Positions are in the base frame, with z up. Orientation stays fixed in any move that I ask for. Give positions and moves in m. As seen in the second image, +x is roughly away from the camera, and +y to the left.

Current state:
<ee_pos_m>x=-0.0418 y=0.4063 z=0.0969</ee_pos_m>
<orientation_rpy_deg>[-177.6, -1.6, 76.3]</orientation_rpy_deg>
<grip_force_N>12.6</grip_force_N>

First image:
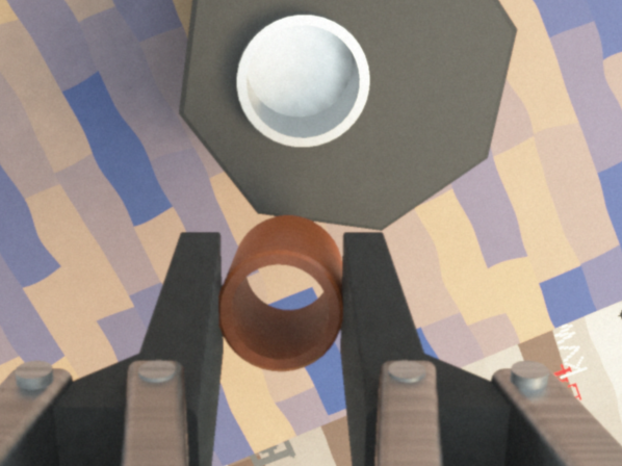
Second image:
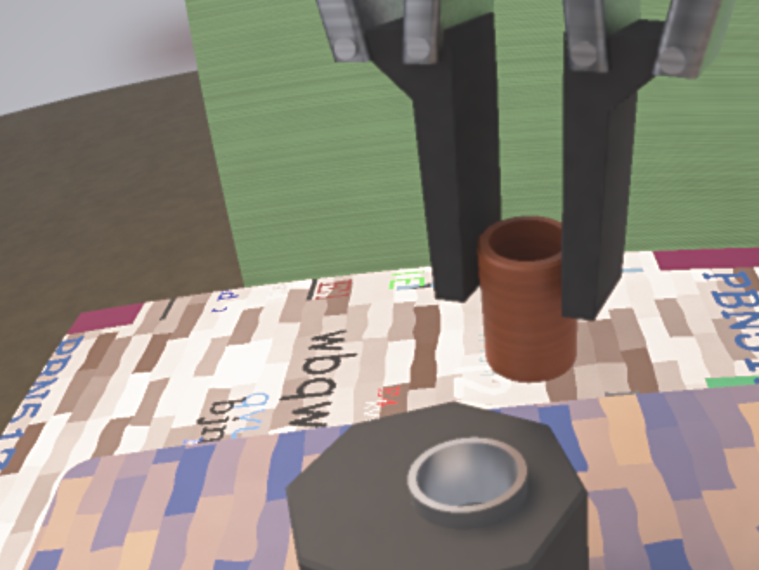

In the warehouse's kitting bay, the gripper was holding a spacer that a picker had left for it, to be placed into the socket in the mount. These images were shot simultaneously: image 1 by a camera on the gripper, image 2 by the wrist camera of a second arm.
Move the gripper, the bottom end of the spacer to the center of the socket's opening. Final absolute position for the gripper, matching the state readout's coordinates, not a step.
x=-0.0732 y=0.4171 z=0.0873
